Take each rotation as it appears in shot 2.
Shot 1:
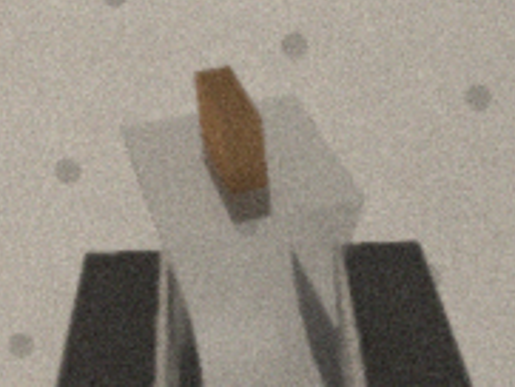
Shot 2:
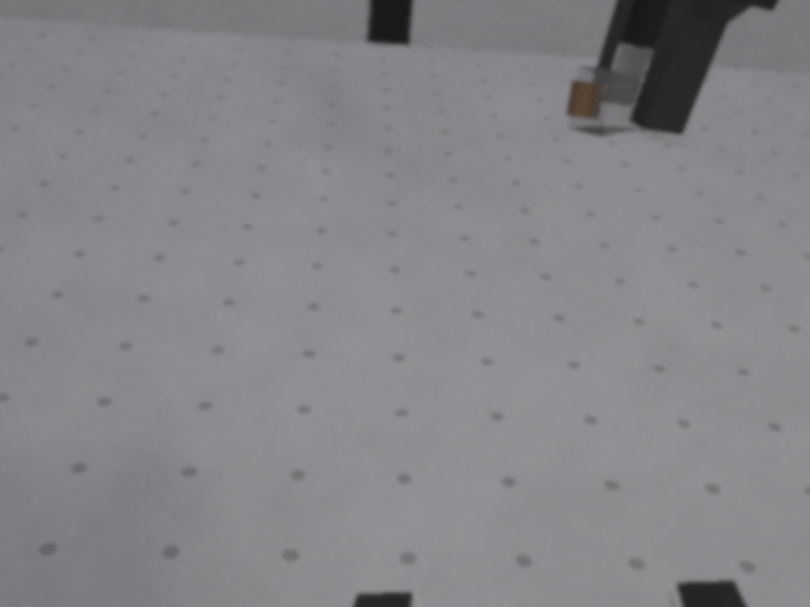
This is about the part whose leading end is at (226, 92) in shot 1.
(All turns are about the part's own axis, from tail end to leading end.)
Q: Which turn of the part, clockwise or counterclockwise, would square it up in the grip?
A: Clockwise
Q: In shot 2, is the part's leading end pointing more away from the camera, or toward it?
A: Toward
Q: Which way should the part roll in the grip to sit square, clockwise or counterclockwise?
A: Clockwise
